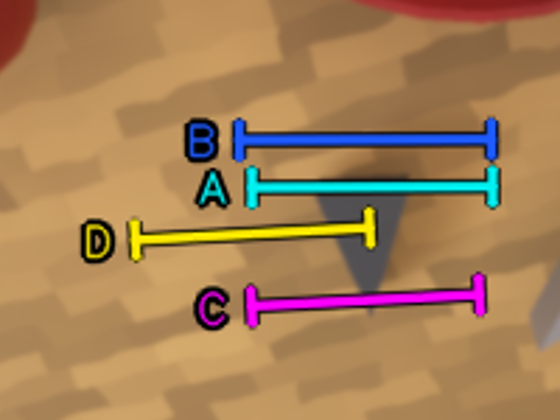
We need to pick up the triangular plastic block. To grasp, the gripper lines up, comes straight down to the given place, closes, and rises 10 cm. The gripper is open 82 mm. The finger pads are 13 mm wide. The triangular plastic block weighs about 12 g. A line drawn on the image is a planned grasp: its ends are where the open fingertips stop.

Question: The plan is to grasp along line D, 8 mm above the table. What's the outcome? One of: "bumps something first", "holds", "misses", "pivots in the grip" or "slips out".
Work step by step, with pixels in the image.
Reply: Open fingertips: (135, 240) and (369, 227)
Way in: a finger hits the triangular plastic block at (371, 221).
Answer: bumps something first
